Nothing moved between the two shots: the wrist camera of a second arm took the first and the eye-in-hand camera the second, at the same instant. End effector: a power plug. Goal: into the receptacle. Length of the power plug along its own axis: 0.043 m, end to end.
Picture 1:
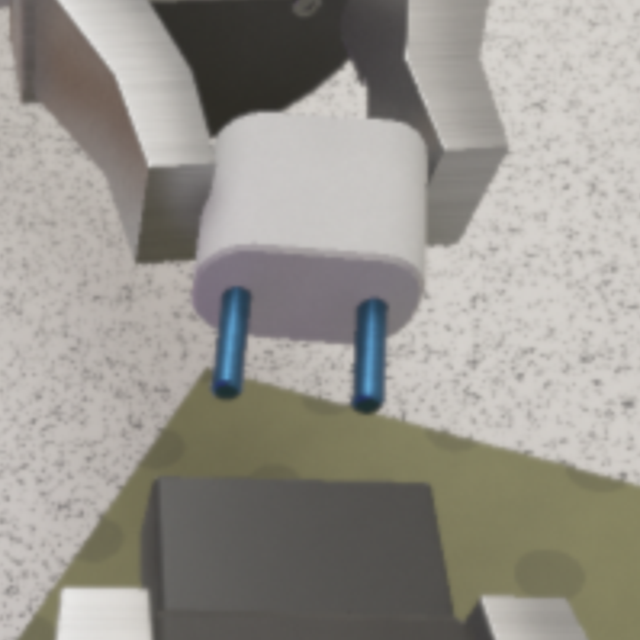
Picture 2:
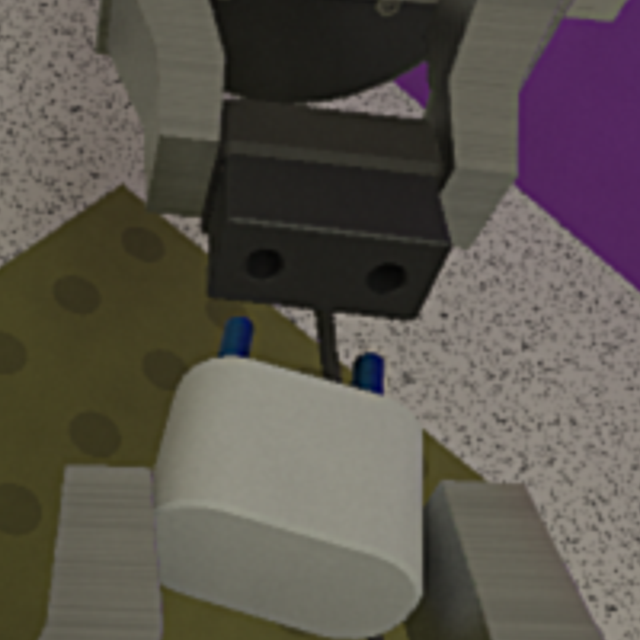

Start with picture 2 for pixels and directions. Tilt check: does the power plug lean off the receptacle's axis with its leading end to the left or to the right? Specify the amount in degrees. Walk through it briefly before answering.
Leading end at [303, 344]
30 mm back along its center line: [283, 492]
If it were straight, that would be at [316, 505]
The difference has a component of 31.3 px to the left
At about 8.46 px/mm, that's 31.3 / 8.46 = 3.7 mm
Its rear end leans asin(3.7 / 30) = 7° that way, so its leading end points to the right
So: Right, 7°

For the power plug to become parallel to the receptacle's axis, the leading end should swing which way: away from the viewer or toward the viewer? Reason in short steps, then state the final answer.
If it were straight, the power plug would be seen about 41° from end-on
It's seen about 37° from end-on
Its rear end leans 41 - 37 = 4° toward the viewer, so its leading end points away from the viewer
So: Toward

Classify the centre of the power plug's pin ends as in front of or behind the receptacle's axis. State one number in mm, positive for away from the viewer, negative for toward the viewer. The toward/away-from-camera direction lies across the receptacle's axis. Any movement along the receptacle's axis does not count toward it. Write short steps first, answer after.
Picture 2: leading end at [303, 344], receptacle at [324, 273]
Picture 1: leading end at [296, 399], receptacle at [277, 511]
Let g be the gap along the axis, d the offset away from picture 2's camera, and s the offset to the right in picture 2
s ≈ -3.8 mm
In picture 2 it looks 9.4 mm out along the axis: 0.61 g + 0.8 d + 0.02 s = 9.4
In picture 1 it looks 14.5 mm out along the axis: 0.85 g - 0.41 d + 0.33 s = 14.5
Solving: g = 17.7 mm, d = -1.7 mm
So: -1.7

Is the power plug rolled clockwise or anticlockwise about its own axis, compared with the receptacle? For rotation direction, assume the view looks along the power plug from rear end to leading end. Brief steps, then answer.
Across its leading end, its midline runs from [225, 322] to [383, 366]
Matched to the receptacle, that would run from [224, 327] to [385, 362]
So it's rolled about 4° clockwise
So: Clockwise

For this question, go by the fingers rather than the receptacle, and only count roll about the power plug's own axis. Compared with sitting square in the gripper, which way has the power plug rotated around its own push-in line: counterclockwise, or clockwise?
It has rotated clockwise, by 4 degrees.

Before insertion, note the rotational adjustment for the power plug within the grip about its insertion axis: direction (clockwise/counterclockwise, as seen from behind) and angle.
Counterclockwise, 4°

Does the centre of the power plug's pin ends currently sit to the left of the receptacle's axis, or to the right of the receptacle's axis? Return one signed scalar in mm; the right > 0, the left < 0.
-3.8

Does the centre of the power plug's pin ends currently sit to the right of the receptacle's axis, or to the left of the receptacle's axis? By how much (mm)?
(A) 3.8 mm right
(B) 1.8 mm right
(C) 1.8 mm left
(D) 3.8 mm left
D
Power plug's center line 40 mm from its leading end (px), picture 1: [312, 182]
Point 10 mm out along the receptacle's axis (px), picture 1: [270, 446]
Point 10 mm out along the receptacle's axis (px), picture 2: [328, 314]
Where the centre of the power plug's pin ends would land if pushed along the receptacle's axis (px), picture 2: [298, 269]
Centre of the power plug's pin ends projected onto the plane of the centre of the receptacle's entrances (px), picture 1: [309, 511]
